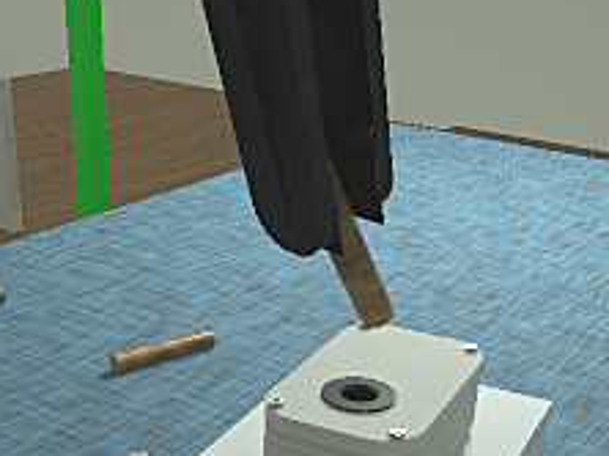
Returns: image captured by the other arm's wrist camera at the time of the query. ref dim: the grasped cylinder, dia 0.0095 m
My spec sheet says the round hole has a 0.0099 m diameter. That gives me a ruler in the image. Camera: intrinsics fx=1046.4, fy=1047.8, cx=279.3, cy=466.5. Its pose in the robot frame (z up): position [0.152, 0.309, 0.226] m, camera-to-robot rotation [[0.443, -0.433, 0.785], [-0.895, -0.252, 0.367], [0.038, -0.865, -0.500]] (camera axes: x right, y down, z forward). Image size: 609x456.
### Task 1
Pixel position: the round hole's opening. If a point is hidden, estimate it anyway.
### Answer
[358, 392]
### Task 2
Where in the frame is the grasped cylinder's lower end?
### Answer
[377, 314]
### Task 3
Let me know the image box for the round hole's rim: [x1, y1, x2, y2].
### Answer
[341, 385, 376, 400]
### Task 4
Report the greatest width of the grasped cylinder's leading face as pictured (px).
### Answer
36 px
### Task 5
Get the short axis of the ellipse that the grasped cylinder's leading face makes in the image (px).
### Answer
25 px
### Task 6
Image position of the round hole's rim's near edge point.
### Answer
[358, 400]
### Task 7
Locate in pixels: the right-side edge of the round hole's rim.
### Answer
[376, 394]
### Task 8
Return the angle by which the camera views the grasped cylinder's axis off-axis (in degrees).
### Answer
45°
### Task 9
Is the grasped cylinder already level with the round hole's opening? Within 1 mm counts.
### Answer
No
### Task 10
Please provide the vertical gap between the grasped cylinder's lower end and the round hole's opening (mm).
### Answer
25 mm
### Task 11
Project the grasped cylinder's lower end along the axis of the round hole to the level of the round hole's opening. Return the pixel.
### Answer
[369, 398]
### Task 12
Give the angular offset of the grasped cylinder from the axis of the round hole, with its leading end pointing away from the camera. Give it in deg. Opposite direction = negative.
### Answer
28
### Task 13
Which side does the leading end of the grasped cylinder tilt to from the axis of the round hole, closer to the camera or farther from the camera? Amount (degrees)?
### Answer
Farther, 28°
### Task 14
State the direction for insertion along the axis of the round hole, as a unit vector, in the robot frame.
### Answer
[0.00, 0.00, -1.00]
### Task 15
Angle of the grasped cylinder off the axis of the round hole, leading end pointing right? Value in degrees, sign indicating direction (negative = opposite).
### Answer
21
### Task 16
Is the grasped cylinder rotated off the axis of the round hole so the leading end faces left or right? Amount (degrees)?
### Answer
Right, 21°
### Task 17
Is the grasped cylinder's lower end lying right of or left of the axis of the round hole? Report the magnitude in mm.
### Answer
Right, 3 mm
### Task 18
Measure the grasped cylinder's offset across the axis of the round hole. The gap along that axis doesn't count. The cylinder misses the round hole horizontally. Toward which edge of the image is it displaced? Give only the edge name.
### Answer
right
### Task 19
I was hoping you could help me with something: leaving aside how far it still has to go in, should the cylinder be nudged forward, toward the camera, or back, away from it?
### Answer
back
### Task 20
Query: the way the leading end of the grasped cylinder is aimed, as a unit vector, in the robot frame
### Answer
[0.53, -0.18, -0.83]
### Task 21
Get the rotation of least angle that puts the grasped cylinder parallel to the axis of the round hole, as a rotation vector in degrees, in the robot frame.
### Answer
[11, 32, 0]
